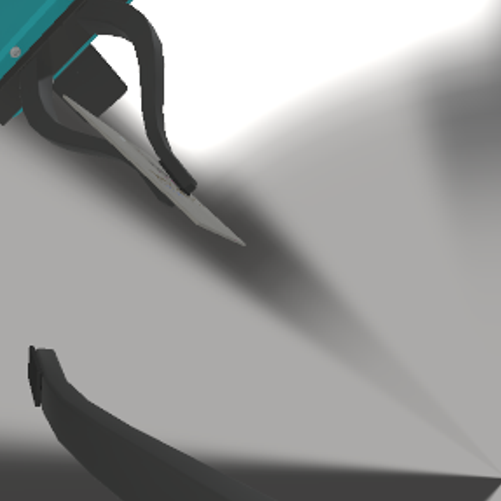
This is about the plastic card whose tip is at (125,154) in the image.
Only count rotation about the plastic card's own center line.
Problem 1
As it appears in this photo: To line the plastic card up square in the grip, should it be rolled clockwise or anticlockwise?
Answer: clockwise
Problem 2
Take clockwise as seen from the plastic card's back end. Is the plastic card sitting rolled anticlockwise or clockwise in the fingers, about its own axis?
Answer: clockwise
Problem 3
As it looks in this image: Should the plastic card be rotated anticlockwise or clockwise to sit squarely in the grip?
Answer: clockwise
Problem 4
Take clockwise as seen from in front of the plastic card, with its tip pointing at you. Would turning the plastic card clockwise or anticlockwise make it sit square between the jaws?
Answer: clockwise
